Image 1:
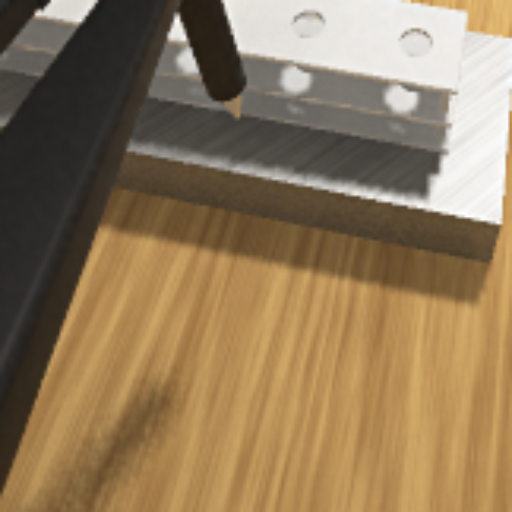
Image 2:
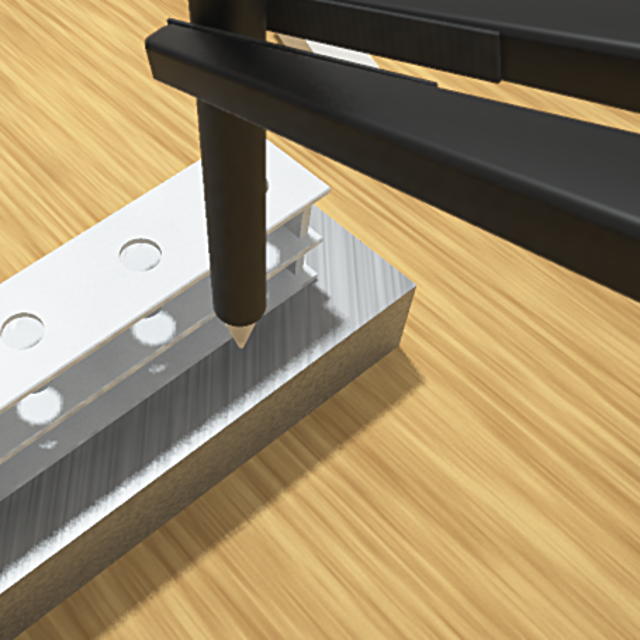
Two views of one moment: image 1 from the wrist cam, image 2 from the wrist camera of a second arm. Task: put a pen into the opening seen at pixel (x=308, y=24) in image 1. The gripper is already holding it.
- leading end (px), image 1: (237, 116)
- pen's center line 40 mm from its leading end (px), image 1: (206, 23)
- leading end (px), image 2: (241, 346)
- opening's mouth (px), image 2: (140, 254)
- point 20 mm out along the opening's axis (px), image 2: (136, 198)
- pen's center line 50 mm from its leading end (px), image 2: (234, 188)
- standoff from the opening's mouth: 16.3 mm
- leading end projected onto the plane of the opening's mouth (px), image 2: (238, 388)
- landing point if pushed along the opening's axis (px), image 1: (243, 148)
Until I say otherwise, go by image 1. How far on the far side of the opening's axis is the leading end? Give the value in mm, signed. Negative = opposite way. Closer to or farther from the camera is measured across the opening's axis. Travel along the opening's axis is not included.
-35.2
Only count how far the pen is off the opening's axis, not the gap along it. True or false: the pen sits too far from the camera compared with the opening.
False
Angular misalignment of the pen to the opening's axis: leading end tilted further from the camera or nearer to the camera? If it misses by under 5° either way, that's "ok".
ok
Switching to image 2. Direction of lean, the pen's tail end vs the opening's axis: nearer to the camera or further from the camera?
nearer
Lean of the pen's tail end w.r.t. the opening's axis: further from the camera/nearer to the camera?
nearer
